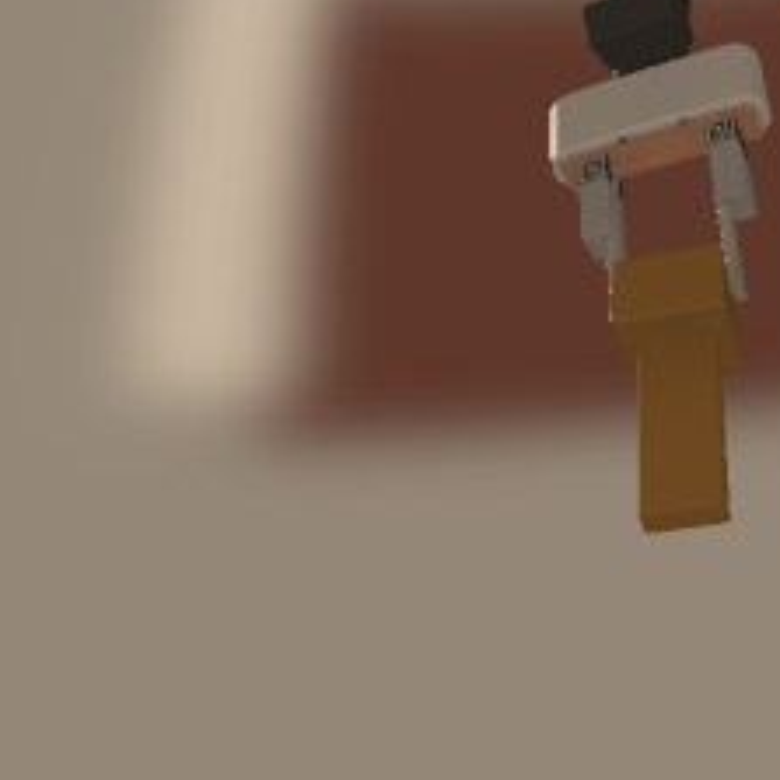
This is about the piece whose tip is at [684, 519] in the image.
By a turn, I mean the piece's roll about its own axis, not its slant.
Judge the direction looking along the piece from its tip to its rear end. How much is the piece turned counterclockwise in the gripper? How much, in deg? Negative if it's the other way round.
-7
